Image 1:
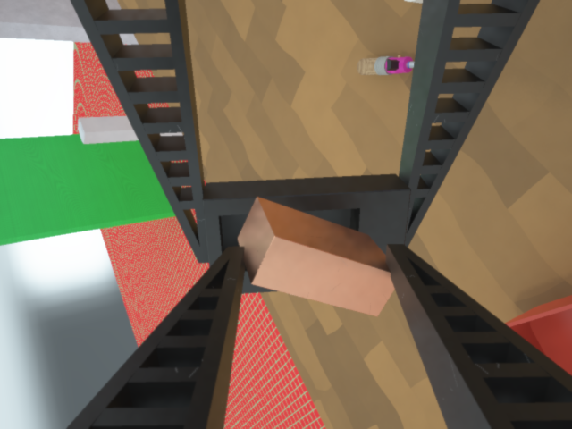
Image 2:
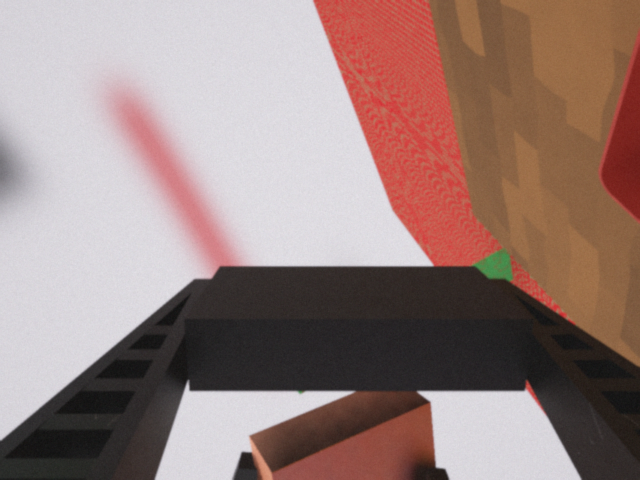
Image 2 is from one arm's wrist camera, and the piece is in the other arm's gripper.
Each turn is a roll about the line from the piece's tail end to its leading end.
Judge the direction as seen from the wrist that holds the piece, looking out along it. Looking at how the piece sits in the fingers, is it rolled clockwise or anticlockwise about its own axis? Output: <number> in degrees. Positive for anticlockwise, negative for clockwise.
-26.5
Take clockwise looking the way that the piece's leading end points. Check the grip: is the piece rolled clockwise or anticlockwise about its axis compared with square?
Clockwise
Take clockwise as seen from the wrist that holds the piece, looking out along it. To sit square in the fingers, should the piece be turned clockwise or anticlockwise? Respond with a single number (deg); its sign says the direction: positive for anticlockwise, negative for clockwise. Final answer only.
26.5
